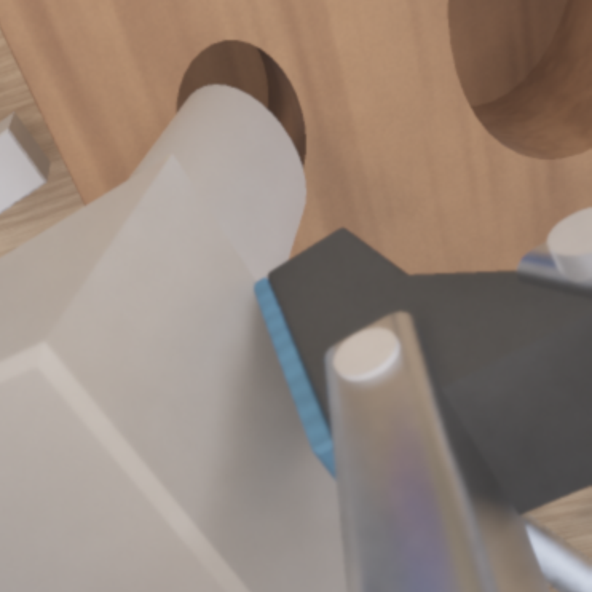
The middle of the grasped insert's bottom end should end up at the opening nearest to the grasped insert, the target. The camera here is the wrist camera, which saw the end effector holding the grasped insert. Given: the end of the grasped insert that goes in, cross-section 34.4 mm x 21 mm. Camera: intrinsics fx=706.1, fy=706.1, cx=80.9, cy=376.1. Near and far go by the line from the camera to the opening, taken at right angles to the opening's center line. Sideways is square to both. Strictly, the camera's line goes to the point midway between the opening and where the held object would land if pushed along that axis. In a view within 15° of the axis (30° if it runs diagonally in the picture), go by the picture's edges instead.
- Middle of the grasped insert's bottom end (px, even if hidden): (243,162)
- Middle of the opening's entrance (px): (241,135)
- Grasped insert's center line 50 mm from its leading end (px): (176,297)
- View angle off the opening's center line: 19 degrees
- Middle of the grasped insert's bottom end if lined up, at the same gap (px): (250,151)
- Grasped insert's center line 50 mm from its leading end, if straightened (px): (300,276)
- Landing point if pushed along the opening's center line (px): (235,145)
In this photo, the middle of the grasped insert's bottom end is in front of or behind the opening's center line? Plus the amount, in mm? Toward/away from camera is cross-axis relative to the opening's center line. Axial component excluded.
Behind, 1 mm
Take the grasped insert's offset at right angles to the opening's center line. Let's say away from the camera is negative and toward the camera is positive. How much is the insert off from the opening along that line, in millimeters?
-1 mm
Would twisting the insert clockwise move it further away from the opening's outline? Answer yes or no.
No
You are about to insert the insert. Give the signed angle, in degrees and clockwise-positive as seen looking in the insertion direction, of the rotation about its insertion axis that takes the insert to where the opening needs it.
+13°
